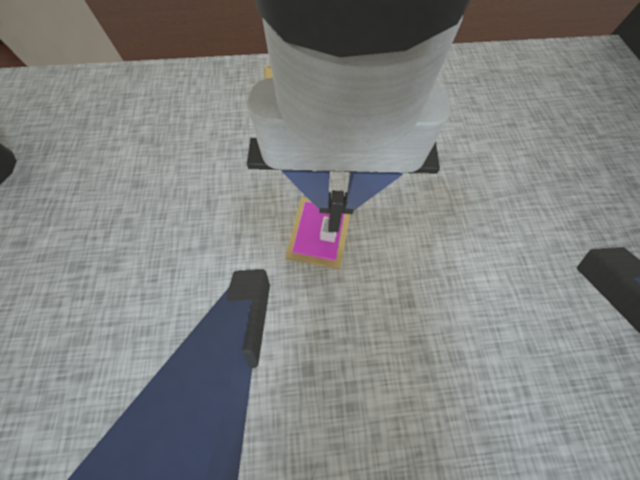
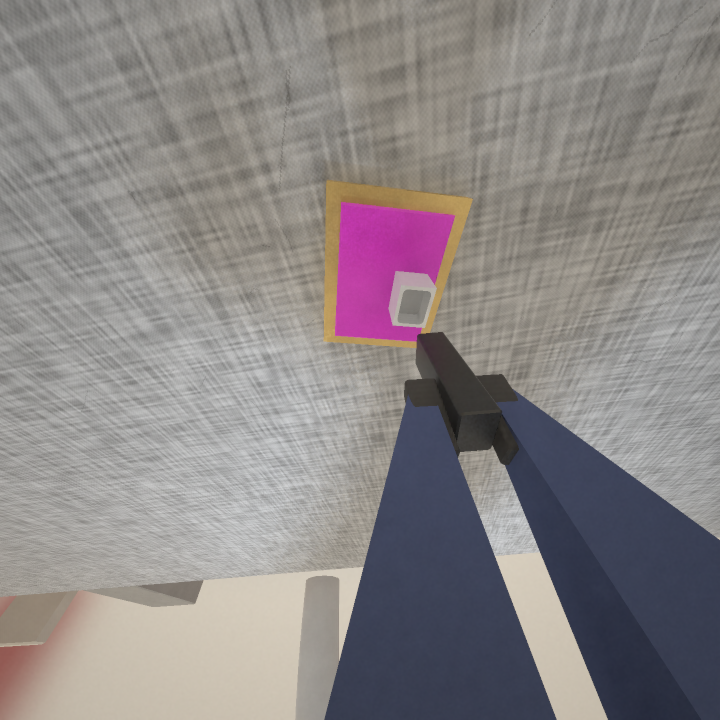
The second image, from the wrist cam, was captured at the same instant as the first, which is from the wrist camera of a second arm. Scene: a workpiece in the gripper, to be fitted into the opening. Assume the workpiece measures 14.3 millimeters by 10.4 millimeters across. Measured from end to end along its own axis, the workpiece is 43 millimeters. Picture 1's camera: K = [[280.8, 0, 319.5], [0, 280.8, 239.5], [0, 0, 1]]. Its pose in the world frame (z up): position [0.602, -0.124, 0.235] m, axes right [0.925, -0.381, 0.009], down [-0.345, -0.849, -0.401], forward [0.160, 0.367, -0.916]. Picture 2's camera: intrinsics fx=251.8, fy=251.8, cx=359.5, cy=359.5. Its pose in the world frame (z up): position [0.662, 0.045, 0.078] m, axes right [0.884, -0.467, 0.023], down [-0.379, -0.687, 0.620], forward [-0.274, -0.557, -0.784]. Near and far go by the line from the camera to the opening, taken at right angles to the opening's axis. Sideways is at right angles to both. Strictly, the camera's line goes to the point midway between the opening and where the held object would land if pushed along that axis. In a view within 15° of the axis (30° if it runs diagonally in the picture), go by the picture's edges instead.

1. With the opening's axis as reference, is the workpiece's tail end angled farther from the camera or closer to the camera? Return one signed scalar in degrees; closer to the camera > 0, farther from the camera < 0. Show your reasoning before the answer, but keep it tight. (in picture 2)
If it were straight, the workpiece would be seen about 39° from end-on
It's seen about 34° from end-on
Its tail end leans 39 - 34 = 5° closer to the camera, so its tip points farther from the camera
So: +5
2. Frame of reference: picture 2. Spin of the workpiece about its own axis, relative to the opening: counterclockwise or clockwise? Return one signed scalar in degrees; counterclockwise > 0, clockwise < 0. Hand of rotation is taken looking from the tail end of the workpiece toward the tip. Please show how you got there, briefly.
Across its tip, its midline runs from [417, 349] to [440, 347]
Matched to the opening, that would run from [417, 347] to [440, 349]
So it's rolled about 10° counterclockwise
So: +10
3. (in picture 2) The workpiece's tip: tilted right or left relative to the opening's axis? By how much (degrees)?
4° left
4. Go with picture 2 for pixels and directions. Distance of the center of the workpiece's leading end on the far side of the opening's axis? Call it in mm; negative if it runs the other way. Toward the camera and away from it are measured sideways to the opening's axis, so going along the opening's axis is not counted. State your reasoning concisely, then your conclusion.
Picture 2: tip at [429, 348], opening at [413, 307]
Picture 1: tip at [333, 226], opening at [329, 225]
Let g be the gap along the axis, d the offset away from picture 2's camera, and s the offset to the right in picture 2
s ≈ -0.5 mm
In picture 2 it looks 17.1 mm out along the axis: 0.49 g + 0.87 d = 17.1
In picture 1 it looks 0.2 mm out along the axis: 0.45 g - 0.8 d + 0.4 s = 0.2
Solving: g = 17.9 mm, d = 9.6 mm
So: +9.6
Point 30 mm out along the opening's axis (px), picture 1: [330, 211]
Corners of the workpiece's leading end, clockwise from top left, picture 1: [328, 220], [338, 220], [338, 232], [328, 231]
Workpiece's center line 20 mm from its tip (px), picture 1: [335, 213]
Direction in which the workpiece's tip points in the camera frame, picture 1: [-0.04, 0.50, 0.86]
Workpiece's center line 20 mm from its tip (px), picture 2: [445, 378]
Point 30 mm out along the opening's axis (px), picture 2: [430, 348]
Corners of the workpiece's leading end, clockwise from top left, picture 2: [417, 334], [442, 332], [439, 361], [416, 363]
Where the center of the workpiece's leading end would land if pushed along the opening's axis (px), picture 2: [419, 325]
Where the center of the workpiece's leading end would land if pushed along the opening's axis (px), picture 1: [332, 234]
